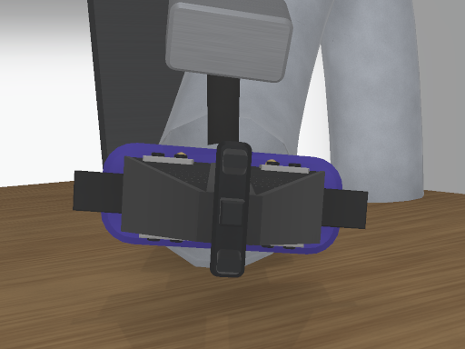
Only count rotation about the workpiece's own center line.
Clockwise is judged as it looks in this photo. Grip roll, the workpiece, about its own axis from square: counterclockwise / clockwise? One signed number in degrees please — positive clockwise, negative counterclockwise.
0
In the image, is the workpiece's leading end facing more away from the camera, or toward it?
Toward
